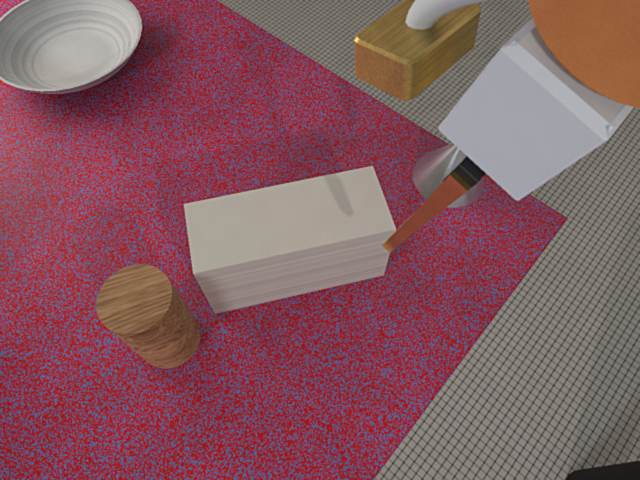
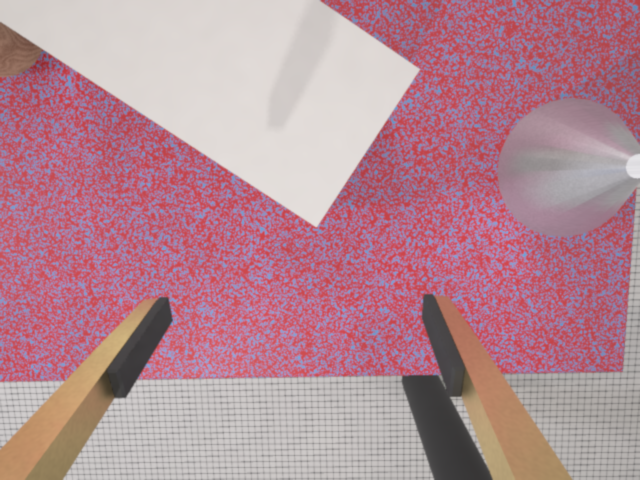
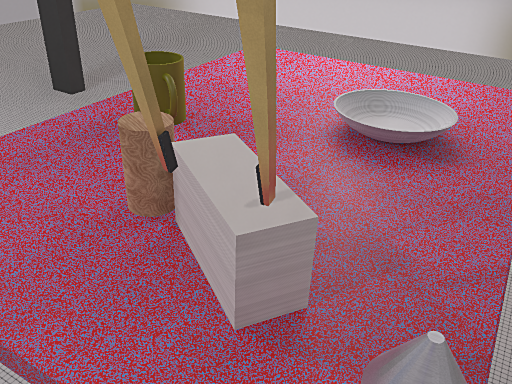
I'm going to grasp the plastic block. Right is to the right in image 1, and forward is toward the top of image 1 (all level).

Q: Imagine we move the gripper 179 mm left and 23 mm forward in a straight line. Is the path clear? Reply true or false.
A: true
